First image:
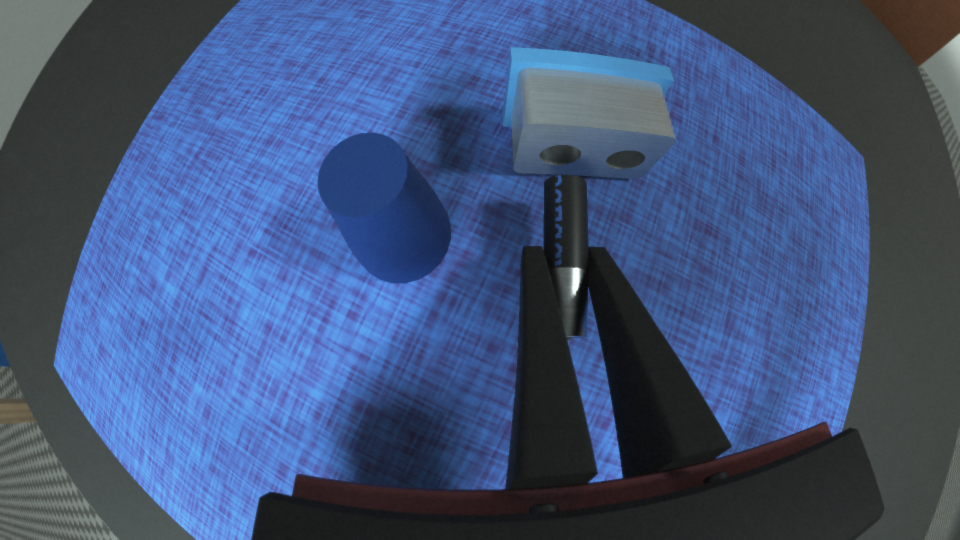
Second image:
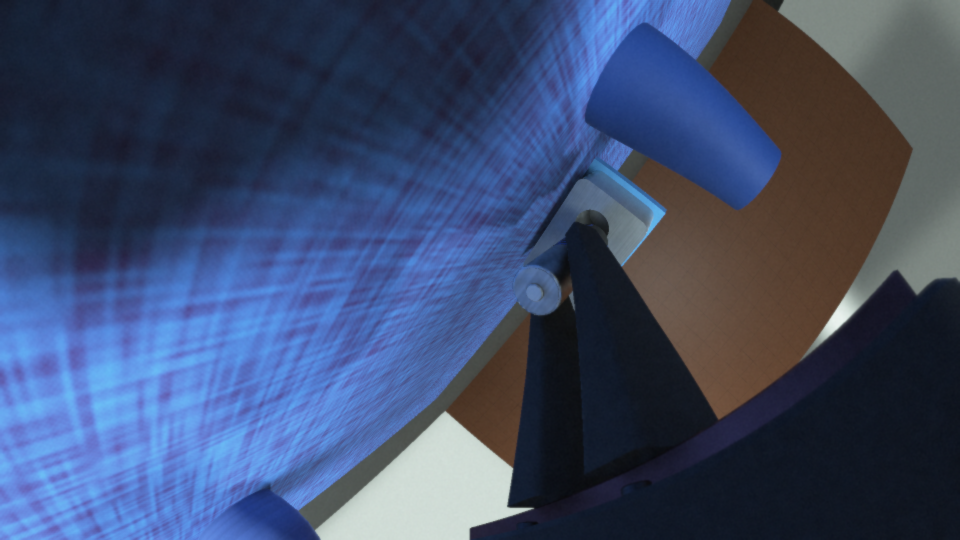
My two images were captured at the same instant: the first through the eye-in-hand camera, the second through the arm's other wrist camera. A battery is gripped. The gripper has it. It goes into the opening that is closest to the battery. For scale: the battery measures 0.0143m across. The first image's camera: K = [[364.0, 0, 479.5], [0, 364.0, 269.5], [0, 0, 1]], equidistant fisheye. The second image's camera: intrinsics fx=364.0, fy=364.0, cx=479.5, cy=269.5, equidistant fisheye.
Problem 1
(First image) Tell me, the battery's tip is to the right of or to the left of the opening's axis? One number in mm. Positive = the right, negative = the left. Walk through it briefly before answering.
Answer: Leading end at [565, 182], opening at [560, 155]
Gap along the axis ≈ 12.4 mm
Pushed straight in, it lands at [562, 150]
Its miss has a component of 2.3 px to the right
Scale that way ≈ 2.85 px/mm
Offset = 2.3 / 2.85 = 0.8 mm
Final answer: 0.8
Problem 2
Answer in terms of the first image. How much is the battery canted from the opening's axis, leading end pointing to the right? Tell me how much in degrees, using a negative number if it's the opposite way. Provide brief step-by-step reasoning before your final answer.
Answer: Leading end at [565, 182]
30 mm back along its center line: [565, 272]
If it were straight, that would be at [571, 271]
The difference has a component of 5.8 px to the left
At about 3.19 px/mm, that's 5.8 / 3.19 = 1.8 mm
Its back end leans asin(1.8 / 30) = 3° that way, so its leading end points to the right
Final answer: 3
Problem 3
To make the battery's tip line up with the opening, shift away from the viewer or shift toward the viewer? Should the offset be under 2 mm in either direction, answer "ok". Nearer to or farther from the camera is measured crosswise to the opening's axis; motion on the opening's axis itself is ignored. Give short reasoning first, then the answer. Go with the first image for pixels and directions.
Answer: The first image: leading end at [565, 182], opening at [560, 155]
The second image: leading end at [590, 242], opening at [591, 227]
Let g be the gap along the axis, d the offset away from the first image's camera, and s the offset to the right in the first image
s ≈ 0.8 mm
In the first image it looks 9.2 mm out along the axis: 0.88 g + 0.48 d = 9.2
In the second image it looks 3.6 mm across the axis (down is positive): -0.93 d + 0.38 s = 3.6
Solving: g = 12.4 mm, d = -3.5 mm
Final answer: away
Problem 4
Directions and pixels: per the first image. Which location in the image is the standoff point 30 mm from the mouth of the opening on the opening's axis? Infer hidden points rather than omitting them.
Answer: [566, 236]
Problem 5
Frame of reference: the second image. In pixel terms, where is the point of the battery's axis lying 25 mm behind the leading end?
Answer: [568, 262]
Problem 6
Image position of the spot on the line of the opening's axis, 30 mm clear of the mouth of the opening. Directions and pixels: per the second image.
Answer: [567, 252]
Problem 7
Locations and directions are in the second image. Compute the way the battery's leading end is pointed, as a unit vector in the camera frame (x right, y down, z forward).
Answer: [0.54, -0.32, 0.78]
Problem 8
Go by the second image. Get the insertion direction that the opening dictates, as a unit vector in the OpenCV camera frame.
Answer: [0.54, -0.38, 0.75]
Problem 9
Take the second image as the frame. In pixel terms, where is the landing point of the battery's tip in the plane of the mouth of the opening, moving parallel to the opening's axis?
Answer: [598, 232]
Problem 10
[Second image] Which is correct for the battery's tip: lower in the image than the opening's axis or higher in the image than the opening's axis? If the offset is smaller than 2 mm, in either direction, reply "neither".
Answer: neither
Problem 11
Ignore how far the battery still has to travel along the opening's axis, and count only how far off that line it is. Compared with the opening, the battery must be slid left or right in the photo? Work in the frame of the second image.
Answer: Left
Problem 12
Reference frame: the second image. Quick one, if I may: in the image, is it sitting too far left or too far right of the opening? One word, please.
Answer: right
